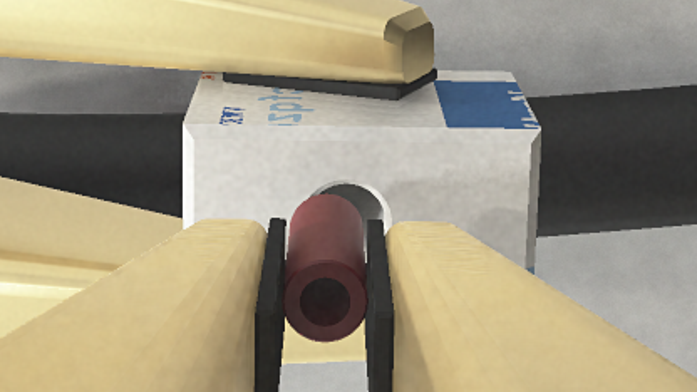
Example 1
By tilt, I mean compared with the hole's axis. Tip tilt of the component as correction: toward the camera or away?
As correction, the tip should be tilted 4° toward the camera.
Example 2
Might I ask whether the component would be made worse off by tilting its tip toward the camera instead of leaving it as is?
No
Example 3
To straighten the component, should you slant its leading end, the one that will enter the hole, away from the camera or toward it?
toward
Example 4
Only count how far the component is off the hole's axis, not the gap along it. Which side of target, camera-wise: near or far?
Near.
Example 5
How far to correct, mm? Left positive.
-1.8 mm
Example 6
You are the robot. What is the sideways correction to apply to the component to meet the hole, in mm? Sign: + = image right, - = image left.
+1.8 mm
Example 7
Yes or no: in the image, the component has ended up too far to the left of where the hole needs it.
Yes
